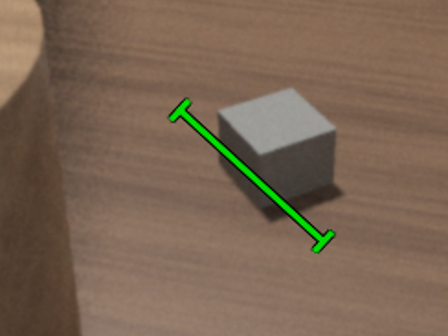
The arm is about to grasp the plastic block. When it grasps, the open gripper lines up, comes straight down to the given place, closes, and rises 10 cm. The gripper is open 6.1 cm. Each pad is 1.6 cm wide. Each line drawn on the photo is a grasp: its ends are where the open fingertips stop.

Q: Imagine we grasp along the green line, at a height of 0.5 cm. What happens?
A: It's held firmly, and lifts cleanly.
